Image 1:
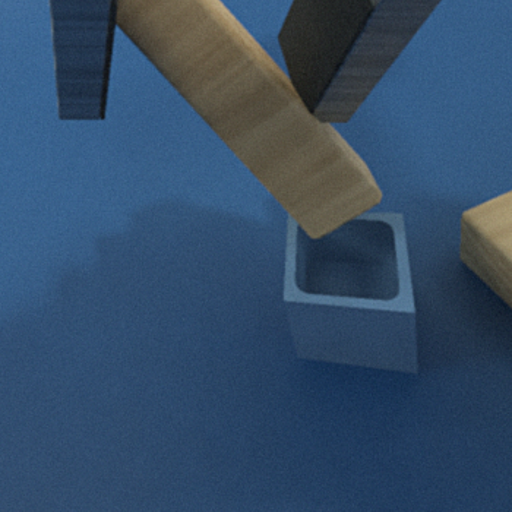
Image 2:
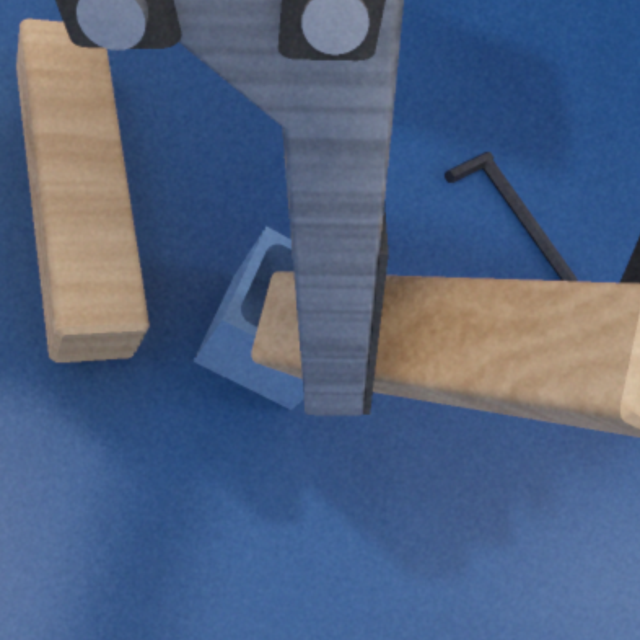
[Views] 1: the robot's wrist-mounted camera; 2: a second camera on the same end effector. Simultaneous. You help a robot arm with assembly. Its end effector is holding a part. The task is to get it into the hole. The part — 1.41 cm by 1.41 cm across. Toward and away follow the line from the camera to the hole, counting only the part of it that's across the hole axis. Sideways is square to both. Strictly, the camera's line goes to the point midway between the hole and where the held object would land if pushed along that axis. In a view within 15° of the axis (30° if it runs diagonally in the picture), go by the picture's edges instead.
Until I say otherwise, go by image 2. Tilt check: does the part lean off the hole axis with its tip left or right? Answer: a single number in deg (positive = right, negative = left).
-33
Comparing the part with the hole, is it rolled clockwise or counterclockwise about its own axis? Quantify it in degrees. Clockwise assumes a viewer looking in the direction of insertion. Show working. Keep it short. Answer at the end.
Across its tip, its midline runs from (280, 365) to (300, 289)
Matched to the hole, that would run from (272, 361) to (308, 294)
So it's rolled about 17° counterclockwise
So: counterclockwise, 17 degrees
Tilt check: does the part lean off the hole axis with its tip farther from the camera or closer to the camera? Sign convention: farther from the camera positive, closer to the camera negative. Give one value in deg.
3
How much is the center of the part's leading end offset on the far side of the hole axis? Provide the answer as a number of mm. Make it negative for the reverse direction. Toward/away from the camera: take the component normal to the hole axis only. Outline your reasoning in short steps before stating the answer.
Image 2: tip at (290, 327), hole at (298, 299)
Image 1: tip at (341, 202), hole at (344, 255)
Let g be the gap along the axis, d the offset away from image 2's camera, and s the offset to the right in image 2
s ≈ 2.0 mm
In image 2 it looks -3.9 mm out along the axis: 0.54 g + 0.84 d - 0.01 s = -3.9
In image 1 it looks 9.1 mm out along the axis: 0.58 g - 0.76 d + 0.29 s = 9.1
Solving: g = 4.7 mm, d = -7.6 mm
So: -7.6
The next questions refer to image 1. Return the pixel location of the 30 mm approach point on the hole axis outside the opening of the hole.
(326, 131)
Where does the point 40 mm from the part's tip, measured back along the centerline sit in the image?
(194, 40)
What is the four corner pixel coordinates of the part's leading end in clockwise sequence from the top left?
(308, 203), (363, 168), (381, 202), (318, 239)
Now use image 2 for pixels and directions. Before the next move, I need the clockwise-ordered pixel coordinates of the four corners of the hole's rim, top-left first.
(271, 238), (355, 284), (325, 362), (236, 316)
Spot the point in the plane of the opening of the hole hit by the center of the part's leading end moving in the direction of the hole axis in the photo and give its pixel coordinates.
(280, 338)
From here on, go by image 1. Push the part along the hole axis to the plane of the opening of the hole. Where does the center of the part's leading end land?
(344, 219)
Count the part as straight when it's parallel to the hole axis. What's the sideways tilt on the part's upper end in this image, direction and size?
Left, 30°
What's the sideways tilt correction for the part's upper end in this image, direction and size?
Right, 30°
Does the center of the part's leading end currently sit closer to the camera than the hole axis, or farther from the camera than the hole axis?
farther
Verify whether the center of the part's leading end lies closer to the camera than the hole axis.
no
